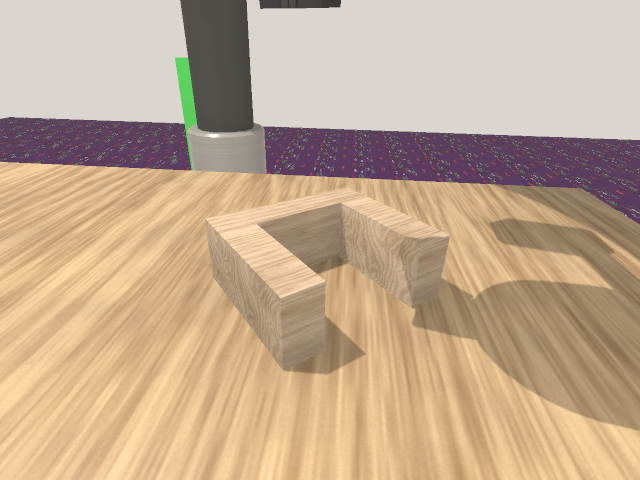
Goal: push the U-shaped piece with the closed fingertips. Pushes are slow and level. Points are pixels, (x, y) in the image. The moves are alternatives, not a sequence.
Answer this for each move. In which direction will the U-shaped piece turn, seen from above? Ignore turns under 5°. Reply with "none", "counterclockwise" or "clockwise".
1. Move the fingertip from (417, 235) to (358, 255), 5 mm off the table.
none
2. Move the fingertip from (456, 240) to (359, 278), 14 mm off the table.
clockwise
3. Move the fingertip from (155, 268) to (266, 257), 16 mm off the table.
none
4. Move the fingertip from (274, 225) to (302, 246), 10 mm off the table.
none
